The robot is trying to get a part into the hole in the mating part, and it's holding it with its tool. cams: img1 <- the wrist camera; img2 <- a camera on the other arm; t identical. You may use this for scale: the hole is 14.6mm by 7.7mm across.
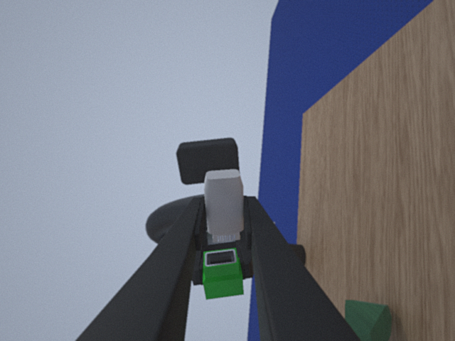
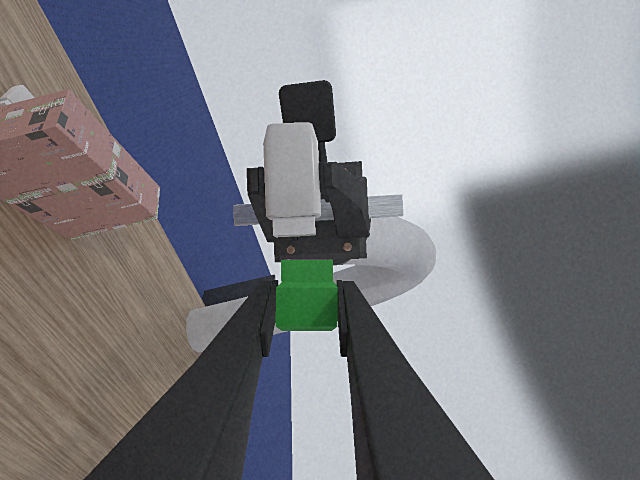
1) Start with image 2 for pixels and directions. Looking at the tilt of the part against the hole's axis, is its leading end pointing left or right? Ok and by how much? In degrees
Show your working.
Leading end at (295, 235)
30 mm back along its center line: (291, 149)
If it were straight, that would be at (295, 148)
The difference has a component of 4.1 px left
At about 2.91 px/mm, that's 4.1 / 2.91 = 1.4 mm
Its tail end leans asin(1.4 / 30) = 3° that way, so its leading end points right
=> right, 3 degrees
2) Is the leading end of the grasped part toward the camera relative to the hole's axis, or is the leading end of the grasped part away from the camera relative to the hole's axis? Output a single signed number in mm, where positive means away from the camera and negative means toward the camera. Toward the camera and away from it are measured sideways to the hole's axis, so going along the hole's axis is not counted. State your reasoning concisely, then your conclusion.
Image 2: leading end at (295, 235), hole at (307, 259)
Image 1: leading end at (225, 236), hole at (220, 257)
Let g be the gap along the axis, d the offset away from image 2's camera, and s the offset to the right in image 2
s ≈ -4.4 mm
In image 2 it looks 8.2 mm out along the axis: 1.0 g + 0.02 d = 8.2
In image 1 it looks 9.9 mm out along the axis: 0.69 g - 0.73 d - 0.01 s = 9.9
Solving: g = 8.3 mm, d = -5.6 mm
=> -5.6
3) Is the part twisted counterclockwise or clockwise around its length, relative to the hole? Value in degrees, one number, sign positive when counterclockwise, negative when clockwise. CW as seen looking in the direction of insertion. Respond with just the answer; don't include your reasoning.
1
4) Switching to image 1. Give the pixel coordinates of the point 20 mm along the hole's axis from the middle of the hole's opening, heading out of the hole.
(216, 227)
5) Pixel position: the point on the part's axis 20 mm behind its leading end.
(224, 205)
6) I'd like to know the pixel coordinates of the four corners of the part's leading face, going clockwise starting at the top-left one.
(212, 233), (237, 230), (239, 240), (213, 242)
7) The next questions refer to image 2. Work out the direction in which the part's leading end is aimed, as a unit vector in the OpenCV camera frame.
[0.05, 1.00, -0.05]
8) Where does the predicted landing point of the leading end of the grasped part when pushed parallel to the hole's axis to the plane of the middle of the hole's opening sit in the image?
(294, 260)
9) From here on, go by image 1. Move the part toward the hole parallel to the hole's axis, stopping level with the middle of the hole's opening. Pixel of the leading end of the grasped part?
(227, 248)
